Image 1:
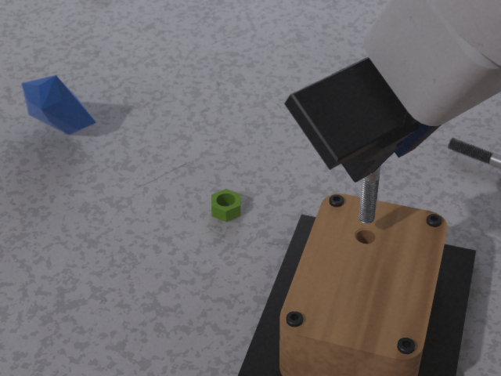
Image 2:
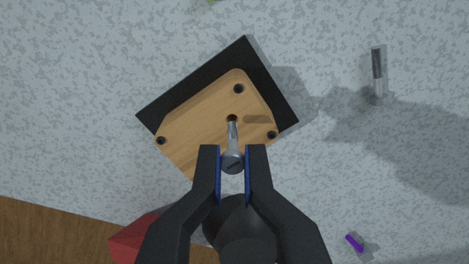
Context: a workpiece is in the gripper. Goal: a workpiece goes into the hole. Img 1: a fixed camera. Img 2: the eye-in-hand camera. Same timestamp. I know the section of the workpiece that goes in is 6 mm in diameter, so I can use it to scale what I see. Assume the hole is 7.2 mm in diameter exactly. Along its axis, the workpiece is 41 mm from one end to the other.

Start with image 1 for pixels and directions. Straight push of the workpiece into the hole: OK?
Yes. It's lined up and straight, so guide it straight in.
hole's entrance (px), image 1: (365, 235)
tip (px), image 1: (366, 218)
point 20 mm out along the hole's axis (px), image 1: (370, 196)
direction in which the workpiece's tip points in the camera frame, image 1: [0.02, 0.73, 0.68]
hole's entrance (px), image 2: (232, 119)
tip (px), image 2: (232, 125)
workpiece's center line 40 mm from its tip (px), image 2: (232, 164)
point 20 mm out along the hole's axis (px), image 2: (232, 135)
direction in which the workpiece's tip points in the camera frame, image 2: [-0.01, -0.47, 0.88]
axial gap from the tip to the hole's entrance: 8.5 mm
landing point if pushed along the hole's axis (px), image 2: (232, 119)
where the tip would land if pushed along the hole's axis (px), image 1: (364, 234)
